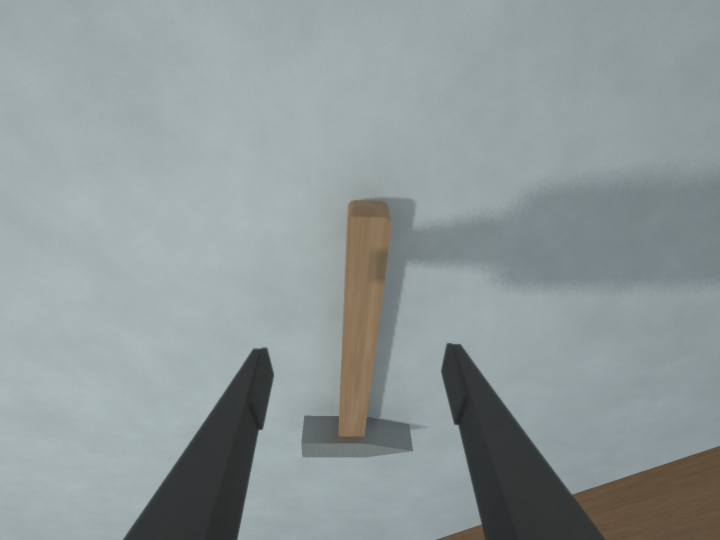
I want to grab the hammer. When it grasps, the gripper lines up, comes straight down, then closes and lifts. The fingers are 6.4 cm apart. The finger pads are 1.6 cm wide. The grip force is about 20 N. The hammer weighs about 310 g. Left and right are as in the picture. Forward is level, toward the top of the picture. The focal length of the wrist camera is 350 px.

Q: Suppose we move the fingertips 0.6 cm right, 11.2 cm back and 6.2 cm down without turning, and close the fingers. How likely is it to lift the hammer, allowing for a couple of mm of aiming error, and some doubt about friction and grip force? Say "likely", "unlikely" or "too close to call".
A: likely
